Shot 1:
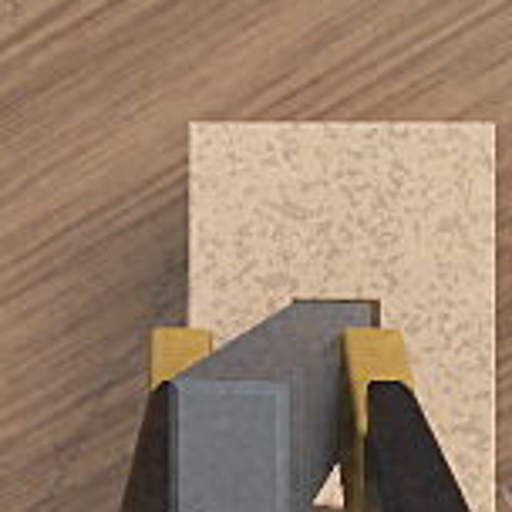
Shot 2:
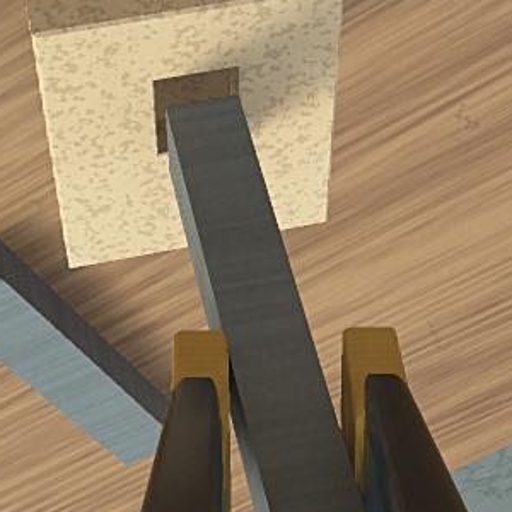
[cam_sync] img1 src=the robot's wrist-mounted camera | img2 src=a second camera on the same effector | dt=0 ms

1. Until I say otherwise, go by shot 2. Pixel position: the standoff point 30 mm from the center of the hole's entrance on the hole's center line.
(257, 326)
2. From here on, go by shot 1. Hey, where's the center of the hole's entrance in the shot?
(334, 357)
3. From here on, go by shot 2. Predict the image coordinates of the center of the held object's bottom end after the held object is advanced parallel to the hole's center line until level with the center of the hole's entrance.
(198, 116)
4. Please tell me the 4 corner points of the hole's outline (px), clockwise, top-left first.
(153, 81), (239, 67), (239, 141), (159, 155)
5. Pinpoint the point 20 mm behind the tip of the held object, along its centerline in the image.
(240, 267)
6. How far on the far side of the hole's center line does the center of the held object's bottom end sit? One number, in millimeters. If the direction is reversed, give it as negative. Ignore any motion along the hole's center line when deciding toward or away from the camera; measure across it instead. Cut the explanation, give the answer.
0.7
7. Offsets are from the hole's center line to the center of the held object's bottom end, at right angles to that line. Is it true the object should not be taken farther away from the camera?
Yes
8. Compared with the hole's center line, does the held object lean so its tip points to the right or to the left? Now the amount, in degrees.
0°
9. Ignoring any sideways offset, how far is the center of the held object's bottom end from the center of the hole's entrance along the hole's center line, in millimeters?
2.0 mm
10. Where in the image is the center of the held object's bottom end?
(201, 128)
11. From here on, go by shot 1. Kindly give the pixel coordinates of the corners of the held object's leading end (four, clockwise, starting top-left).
(301, 307), (363, 309), (363, 399), (301, 397)
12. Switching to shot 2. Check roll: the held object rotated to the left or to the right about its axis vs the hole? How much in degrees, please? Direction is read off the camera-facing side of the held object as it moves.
0°
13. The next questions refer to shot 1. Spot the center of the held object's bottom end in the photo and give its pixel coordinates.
(332, 353)
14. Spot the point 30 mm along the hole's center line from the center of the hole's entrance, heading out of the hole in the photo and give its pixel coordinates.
(298, 396)
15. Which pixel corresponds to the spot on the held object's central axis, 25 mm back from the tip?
(303, 384)
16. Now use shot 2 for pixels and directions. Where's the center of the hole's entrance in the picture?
(198, 112)
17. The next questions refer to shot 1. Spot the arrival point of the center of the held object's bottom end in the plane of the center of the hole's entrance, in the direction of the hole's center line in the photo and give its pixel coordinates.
(334, 351)
